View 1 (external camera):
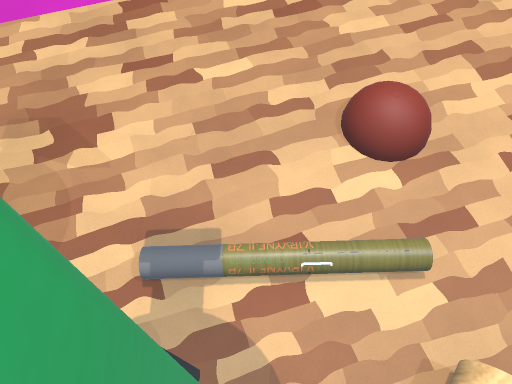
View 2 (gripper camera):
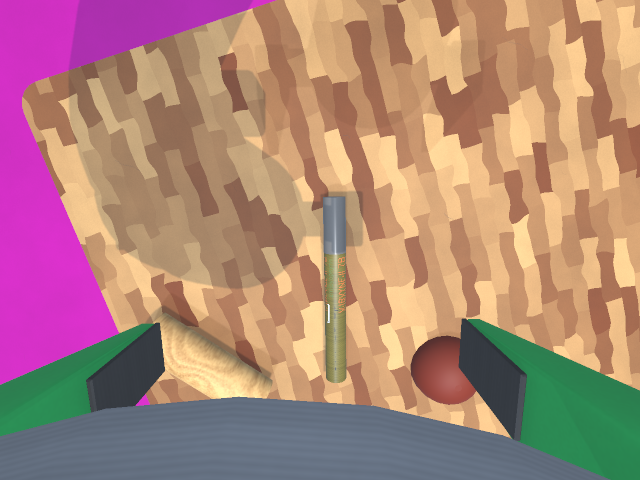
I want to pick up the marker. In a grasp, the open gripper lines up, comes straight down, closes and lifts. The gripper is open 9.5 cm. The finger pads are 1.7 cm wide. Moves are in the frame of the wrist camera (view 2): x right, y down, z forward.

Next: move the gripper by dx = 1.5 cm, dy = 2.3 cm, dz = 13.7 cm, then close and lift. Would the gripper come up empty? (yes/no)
no

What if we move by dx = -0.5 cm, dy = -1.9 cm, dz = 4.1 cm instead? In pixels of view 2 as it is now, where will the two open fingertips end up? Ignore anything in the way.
[198, 274] and [408, 271]

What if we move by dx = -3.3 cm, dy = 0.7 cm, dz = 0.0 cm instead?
[59, 368] and [355, 365]
